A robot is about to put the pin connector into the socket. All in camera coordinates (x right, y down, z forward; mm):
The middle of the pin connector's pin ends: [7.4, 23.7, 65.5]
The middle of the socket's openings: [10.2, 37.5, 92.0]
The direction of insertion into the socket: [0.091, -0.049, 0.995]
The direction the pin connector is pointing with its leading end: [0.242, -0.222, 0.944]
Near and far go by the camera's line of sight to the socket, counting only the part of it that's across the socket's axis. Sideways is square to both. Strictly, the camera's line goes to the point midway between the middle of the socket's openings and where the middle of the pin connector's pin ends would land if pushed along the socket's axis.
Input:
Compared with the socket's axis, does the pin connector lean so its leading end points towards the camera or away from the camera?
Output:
Towards

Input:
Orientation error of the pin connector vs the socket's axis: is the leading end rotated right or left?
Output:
Right

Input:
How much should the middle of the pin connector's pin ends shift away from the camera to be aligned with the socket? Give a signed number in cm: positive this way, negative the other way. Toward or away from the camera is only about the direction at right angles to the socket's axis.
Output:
1.51
